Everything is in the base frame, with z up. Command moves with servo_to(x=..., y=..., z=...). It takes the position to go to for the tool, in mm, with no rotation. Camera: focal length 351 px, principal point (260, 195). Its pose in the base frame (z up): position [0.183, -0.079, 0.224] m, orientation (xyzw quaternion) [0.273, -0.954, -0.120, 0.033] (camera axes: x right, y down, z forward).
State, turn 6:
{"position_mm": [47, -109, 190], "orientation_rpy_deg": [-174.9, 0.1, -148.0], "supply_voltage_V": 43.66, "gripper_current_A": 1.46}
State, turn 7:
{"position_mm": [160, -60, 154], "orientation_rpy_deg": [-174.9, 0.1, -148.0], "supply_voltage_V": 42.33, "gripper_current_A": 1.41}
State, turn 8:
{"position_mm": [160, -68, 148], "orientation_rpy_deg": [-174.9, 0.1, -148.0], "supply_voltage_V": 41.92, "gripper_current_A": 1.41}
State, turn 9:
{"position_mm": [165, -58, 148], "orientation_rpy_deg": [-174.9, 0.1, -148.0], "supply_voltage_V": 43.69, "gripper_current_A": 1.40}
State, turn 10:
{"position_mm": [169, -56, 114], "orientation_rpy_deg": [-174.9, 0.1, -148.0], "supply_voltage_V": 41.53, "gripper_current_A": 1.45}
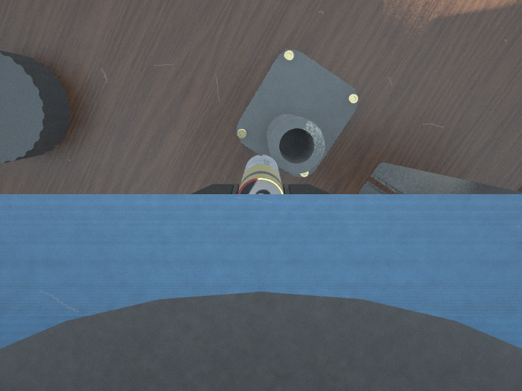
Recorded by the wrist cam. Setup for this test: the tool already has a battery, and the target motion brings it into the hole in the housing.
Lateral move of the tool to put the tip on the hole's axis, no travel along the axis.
servo_to(x=161, y=-73, z=114)
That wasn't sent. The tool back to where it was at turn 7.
servo_to(x=160, y=-60, z=154)
